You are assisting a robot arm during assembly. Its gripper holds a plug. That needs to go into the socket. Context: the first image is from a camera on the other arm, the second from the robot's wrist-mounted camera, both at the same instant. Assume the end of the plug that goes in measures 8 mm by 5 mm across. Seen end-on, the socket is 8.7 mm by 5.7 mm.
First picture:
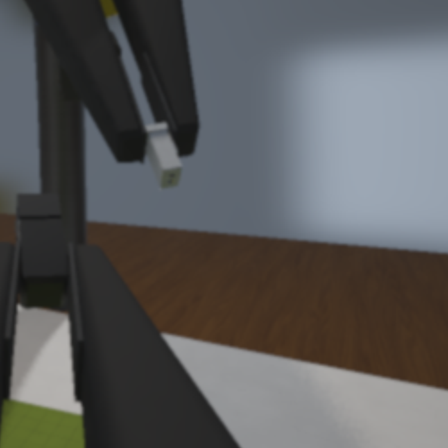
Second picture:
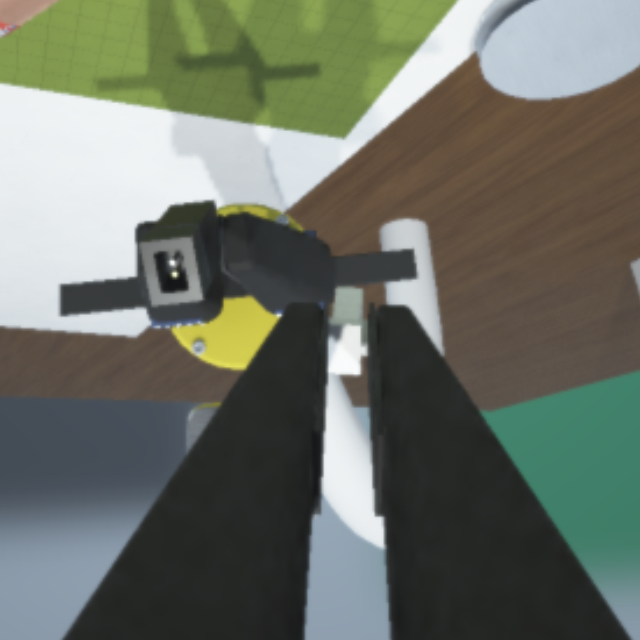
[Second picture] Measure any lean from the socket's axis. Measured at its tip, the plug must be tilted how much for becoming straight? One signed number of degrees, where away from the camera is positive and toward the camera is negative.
+4°

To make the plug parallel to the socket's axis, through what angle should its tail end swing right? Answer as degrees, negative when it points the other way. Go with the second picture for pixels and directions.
2

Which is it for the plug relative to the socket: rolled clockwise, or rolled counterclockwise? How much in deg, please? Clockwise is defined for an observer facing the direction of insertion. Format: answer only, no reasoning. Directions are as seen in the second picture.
Clockwise, 8 deg

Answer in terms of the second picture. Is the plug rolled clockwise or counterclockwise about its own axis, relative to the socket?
Clockwise
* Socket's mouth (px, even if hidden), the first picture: x=36, y=210
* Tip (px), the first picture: x=171, y=178
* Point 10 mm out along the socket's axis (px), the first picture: x=33, y=180
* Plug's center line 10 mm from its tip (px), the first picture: x=158, y=148
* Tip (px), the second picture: x=349, y=305
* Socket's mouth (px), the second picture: x=171, y=271
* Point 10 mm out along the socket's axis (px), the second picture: x=156, y=295
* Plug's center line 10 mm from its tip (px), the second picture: x=346, y=334
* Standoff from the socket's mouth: 0 mm
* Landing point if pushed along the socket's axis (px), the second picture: x=349, y=304
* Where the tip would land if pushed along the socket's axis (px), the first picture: x=171, y=180

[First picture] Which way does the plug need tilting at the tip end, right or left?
Left

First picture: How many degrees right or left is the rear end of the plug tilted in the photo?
3° left.
